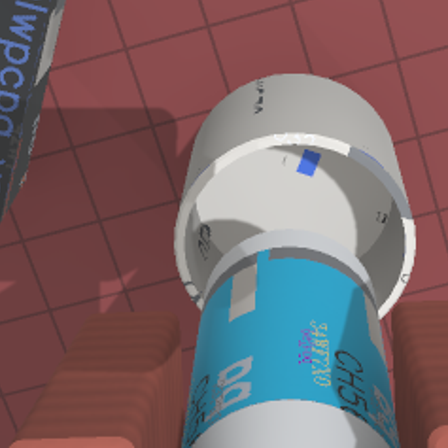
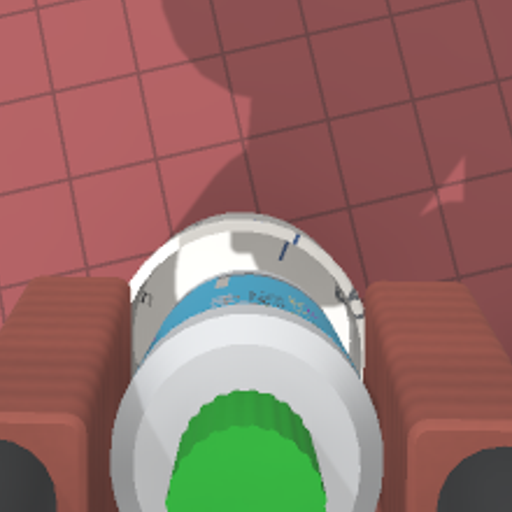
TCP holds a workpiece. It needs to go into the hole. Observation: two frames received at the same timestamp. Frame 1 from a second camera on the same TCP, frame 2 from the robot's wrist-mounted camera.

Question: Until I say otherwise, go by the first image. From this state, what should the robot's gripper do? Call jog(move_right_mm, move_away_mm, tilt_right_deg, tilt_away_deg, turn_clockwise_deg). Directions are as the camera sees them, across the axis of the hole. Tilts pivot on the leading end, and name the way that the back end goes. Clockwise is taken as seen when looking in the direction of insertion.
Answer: jog(0.8, -0.9, 0, 0, 0)
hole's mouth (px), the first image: [294, 247]
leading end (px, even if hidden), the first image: [289, 298]
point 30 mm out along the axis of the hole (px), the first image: [297, 383]
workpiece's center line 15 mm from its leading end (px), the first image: [289, 370]
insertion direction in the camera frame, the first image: [0.01, -0.26, 0.97]
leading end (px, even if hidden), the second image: [247, 364]
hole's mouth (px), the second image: [240, 355]
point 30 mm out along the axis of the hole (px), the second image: [238, 406]
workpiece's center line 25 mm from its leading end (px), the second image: [246, 411]
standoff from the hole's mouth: 11.4 mm
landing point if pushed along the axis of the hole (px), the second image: [247, 348]
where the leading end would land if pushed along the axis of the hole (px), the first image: [289, 253]

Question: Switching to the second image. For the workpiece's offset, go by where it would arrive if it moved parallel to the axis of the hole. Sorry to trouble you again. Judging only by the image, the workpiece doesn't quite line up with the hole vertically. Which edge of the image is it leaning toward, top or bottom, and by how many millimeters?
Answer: Top, 0.9 mm

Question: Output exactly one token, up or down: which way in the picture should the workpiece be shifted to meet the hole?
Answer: down
